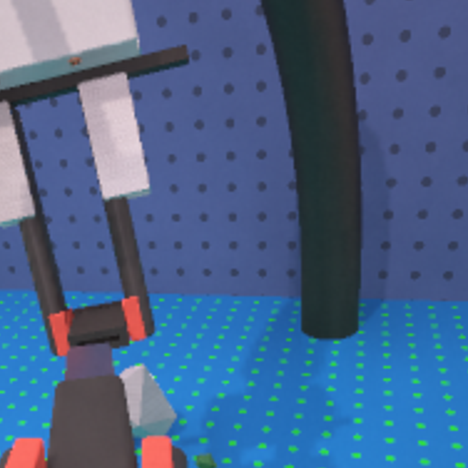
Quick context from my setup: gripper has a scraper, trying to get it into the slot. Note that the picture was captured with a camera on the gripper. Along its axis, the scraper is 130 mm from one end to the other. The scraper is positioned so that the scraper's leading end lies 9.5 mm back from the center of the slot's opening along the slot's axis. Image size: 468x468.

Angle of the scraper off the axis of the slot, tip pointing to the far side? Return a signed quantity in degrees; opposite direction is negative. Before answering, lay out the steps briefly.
If it were straight, the scraper would be seen about 22° from end-on
It's seen about 17° from end-on
Its rear end leans 22 - 17 = 5° to the near side, so its tip points to the far side
Answer: 5
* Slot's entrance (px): (98,341)
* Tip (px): (89,345)
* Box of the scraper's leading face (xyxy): [70, 342, 107, 348]
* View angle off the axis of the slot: 21 degrees
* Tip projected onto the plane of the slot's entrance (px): (90,337)
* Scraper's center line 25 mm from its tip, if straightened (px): (83,369)
